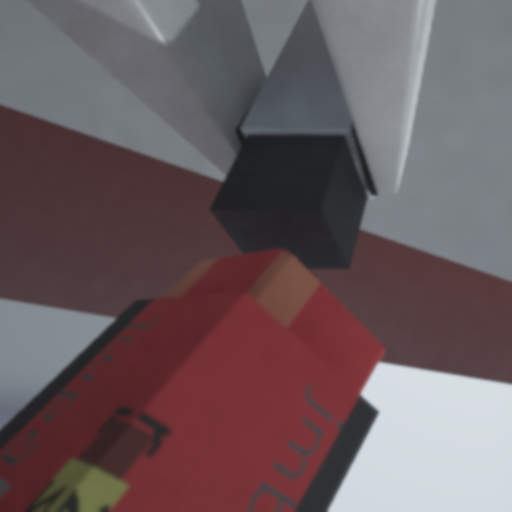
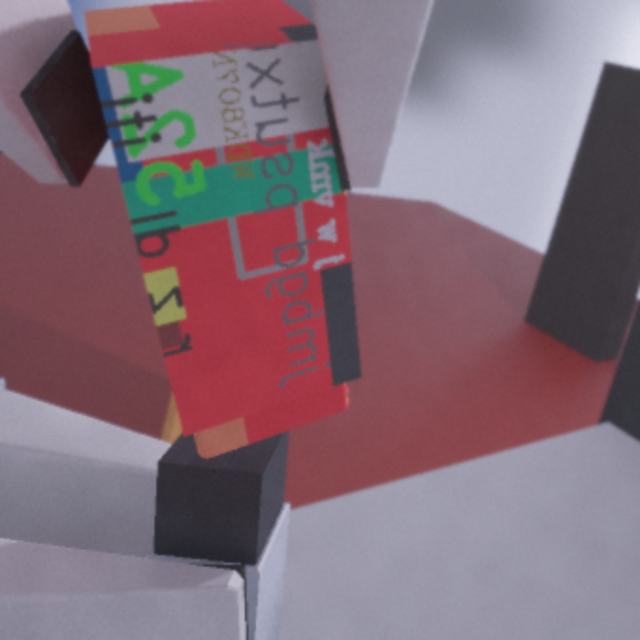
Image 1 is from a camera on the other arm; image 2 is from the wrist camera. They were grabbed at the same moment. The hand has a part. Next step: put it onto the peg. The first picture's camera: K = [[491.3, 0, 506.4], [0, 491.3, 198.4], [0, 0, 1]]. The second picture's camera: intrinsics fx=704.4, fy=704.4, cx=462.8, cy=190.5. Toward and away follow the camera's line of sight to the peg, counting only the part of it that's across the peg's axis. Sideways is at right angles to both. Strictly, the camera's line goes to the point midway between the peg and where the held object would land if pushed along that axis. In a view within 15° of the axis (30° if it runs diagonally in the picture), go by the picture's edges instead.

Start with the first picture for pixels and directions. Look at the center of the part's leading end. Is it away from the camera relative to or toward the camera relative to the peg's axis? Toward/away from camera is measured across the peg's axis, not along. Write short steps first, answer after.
The first picture: leading end at x=293, y=305, peg at x=285, y=241
The second picture: leading end at x=261, y=387, peg at x=228, y=440
Let g be the gap along the axis, d the offset away from the first picture's camera, and s the offset to the right in the first picture
s ≈ 5.0 mm
In the first picture it looks 10.7 mm out along the axis: 0.86 g + 0.51 d - 0.01 s = 10.7
In the second picture it looks 10.0 mm out along the axis: 0.87 g - 0.35 d + 0.34 s = 10.0
Solving: g = 10.7 mm, d = 3.0 mm
=> away
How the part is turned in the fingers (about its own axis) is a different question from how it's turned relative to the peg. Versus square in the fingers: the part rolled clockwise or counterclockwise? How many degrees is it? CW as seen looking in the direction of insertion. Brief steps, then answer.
Across its leading end, its midline runs from x=237, y=253 to x=340, y=350
Square in the fingers, that would run from x=267, y=257 to x=313, y=344
So it's rolled about 29° counterclockwise
=> 29° counterclockwise
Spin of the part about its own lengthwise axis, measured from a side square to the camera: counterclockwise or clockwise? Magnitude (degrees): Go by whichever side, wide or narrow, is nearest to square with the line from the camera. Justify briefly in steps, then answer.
Across its leading end, its midline runs from x=237, y=253 to x=340, y=350
Square to the camera, that would run from x=224, y=262 to x=357, y=346
So it's rolled about 27° clockwise
=> 27° clockwise
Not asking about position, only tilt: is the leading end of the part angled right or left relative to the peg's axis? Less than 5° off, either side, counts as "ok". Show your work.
Leading end at x=293, y=305
30 mm back along its center line: x=163, y=475
If it were straight, that would be at x=233, y=493
The difference has a component of 74.8 px left
At about 7.69 px/mm, that's 74.8 / 7.69 = 9.7 mm
Its tail end leans asin(9.7 / 30) = 19° that way, so its leading end points right
=> right
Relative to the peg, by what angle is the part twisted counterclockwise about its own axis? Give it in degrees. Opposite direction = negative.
29
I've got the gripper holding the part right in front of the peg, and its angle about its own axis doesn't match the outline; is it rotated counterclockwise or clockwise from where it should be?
It's rotated 29° counterclockwise from where it should be.
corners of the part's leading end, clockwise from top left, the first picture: x=196, y=260, x=285, y=246, x=390, y=352, x=298, y=348
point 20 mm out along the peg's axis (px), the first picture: x=248, y=342
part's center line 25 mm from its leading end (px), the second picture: x=244, y=284
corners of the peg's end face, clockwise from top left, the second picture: x=198, y=412, x=290, y=422, x=262, y=473, x=157, y=461
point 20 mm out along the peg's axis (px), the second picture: x=234, y=346
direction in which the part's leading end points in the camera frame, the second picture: [0.00, 0.89, 0.46]
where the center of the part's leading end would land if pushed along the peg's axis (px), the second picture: x=258, y=436
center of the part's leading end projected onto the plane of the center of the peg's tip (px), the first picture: x=308, y=256
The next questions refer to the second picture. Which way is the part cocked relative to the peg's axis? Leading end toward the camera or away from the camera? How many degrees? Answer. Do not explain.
16° away
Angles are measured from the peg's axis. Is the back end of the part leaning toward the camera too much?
Yes
